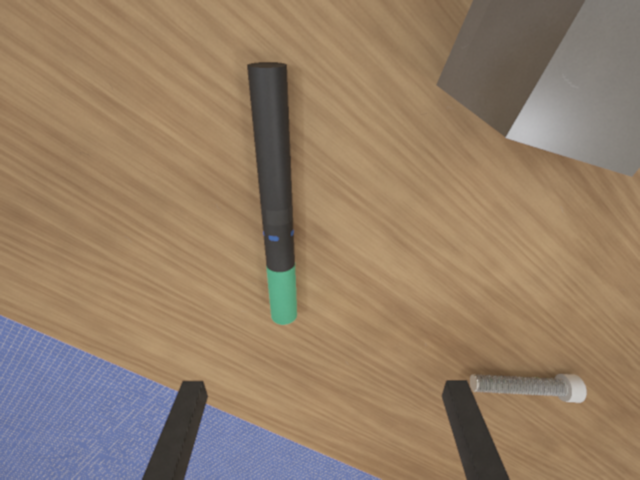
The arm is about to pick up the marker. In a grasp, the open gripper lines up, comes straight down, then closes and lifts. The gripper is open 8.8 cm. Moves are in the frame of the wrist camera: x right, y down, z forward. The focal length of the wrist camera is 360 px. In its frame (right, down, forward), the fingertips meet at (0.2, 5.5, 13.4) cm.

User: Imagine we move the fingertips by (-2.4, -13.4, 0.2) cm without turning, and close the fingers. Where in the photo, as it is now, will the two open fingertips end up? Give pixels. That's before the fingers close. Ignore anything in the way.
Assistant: (145, 33) and (378, 30)

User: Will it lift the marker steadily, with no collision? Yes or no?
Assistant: No
